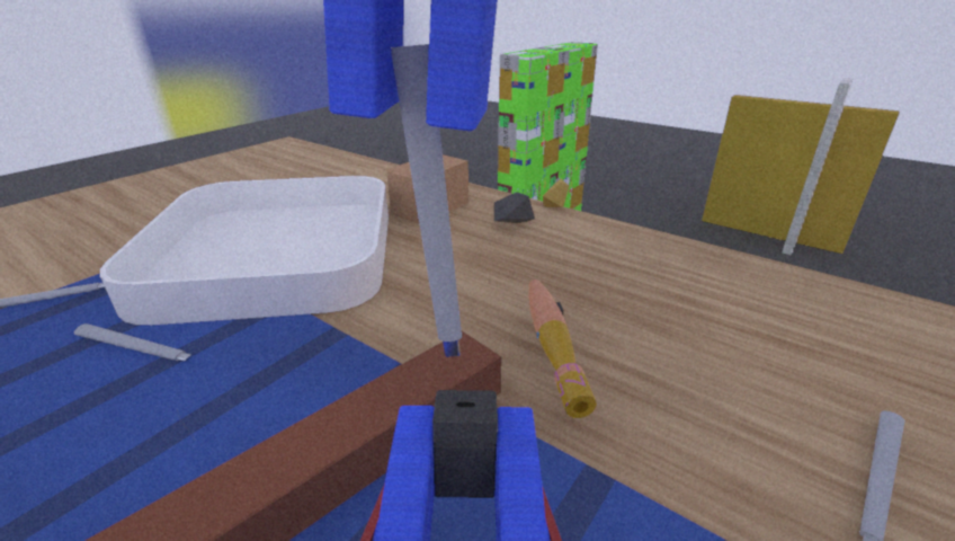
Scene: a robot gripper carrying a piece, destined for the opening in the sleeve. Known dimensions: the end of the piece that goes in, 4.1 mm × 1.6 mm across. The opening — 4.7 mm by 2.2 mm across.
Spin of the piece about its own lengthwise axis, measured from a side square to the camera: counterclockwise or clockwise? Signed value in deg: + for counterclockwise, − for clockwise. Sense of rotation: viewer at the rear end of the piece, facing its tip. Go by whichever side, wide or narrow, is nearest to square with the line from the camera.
-10
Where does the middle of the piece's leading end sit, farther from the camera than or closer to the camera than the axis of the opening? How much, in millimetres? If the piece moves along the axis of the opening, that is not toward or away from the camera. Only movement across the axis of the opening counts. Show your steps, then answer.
Tip at (452, 355), opening at (465, 404)
Gap along the axis ≈ 7.8 mm
Pushed straight in, it lands at (452, 380)
Its miss has a component of 23.8 px farther from the camera
Scale that way ≈ 2.34 px/mm
Offset = 23.8 / 2.34 = 10.2 mm
Answer: Farther, 10.2 mm
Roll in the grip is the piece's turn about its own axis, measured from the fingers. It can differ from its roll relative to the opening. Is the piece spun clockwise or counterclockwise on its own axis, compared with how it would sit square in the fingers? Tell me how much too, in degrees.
Counterclockwise, 5 deg
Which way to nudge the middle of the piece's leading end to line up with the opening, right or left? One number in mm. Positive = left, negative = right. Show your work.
Tip at (452, 355), opening at (465, 404)
Gap along the axis ≈ 7.8 mm
Pushed straight in, it lands at (452, 380)
Its miss has a component of 13.3 px left
Scale that way ≈ 3.97 px/mm
Offset = 13.3 / 3.97 = 3.4 mm
Answer: -3.4
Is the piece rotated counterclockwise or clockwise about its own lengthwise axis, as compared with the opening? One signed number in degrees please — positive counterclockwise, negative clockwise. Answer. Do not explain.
-3
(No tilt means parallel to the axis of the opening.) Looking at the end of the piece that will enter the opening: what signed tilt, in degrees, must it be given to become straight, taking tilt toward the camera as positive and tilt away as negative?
4°
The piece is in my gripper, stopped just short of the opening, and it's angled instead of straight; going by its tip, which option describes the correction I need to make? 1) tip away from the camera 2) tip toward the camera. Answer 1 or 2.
2
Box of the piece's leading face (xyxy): [444, 353, 460, 357]
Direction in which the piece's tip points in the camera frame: [0.09, 0.90, 0.43]
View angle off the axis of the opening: 54 deg
